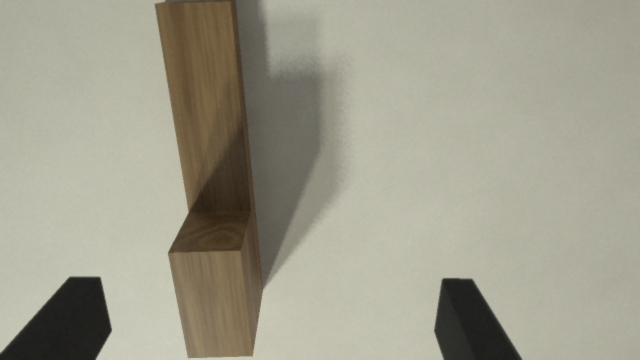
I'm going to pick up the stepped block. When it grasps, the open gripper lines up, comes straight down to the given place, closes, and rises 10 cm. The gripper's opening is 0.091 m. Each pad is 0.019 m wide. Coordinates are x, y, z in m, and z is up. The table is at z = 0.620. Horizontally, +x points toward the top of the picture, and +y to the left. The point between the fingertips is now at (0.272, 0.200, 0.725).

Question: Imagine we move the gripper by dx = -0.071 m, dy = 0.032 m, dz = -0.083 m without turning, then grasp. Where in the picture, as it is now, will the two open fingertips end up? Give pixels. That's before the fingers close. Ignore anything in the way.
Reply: (137, 309) and (319, 310)

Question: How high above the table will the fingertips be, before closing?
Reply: 0.023 m

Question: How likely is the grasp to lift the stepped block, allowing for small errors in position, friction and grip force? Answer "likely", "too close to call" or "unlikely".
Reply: likely

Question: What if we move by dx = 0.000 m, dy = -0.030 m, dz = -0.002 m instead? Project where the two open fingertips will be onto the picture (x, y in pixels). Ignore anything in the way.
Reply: (216, 299) and (541, 301)

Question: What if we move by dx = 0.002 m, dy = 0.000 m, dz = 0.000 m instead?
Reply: (105, 299) and (438, 300)

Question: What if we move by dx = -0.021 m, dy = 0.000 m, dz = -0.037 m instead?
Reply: (158, 284) and (407, 286)
